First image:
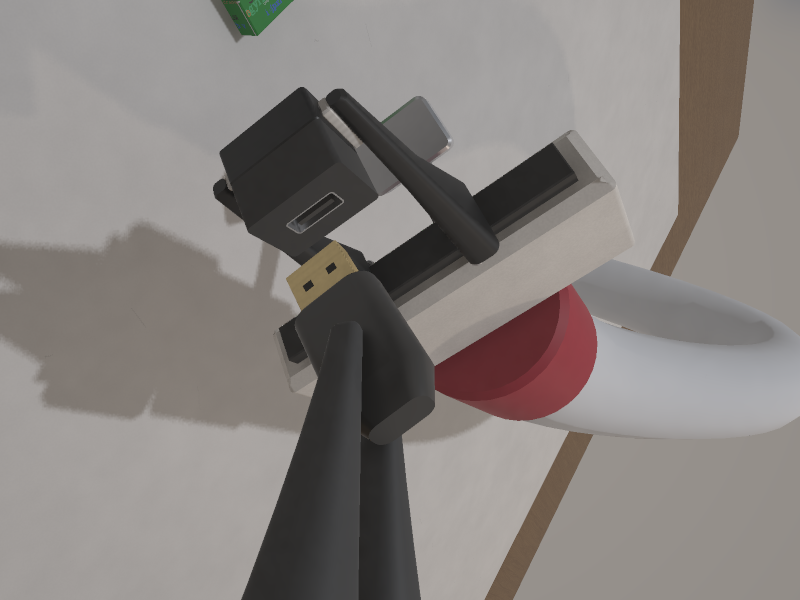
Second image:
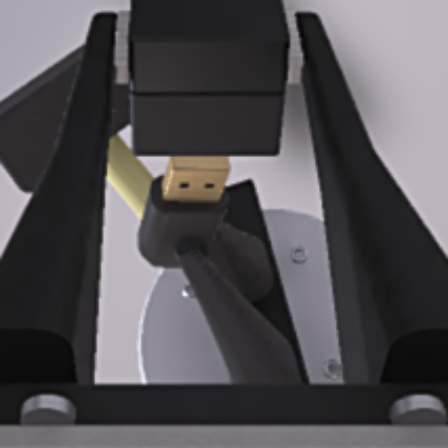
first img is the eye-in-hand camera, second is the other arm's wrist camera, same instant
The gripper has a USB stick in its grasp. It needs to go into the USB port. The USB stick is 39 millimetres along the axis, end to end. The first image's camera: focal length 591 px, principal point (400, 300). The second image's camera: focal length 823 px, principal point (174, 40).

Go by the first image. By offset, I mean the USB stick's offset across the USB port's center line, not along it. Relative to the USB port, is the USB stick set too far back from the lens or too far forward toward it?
Too far forward toward the lens, 9.8 mm.
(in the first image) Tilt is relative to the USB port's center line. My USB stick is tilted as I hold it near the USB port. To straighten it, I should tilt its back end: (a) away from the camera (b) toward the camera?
a
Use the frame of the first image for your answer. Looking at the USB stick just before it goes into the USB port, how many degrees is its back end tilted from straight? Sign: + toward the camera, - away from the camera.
+15°
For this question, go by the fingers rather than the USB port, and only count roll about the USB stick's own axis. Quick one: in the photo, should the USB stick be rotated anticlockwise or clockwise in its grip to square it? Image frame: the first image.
It should be rotated clockwise in its grip.
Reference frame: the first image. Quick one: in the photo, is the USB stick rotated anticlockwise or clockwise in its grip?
It's rotated anticlockwise in its grip.
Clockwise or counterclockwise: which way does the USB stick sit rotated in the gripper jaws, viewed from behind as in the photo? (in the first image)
Counterclockwise
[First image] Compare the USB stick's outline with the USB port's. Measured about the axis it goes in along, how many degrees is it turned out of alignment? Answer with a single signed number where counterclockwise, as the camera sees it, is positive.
-6 degrees
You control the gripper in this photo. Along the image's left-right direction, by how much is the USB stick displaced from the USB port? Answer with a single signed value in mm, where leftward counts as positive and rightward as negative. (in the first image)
+3.9 mm
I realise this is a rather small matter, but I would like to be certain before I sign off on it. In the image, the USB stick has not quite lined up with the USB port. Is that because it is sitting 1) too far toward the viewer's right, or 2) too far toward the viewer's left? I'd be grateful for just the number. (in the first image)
2
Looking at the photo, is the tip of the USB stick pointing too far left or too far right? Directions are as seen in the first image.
It's pointing too far left.
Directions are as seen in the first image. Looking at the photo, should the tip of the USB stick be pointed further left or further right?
It should be pointed further right.
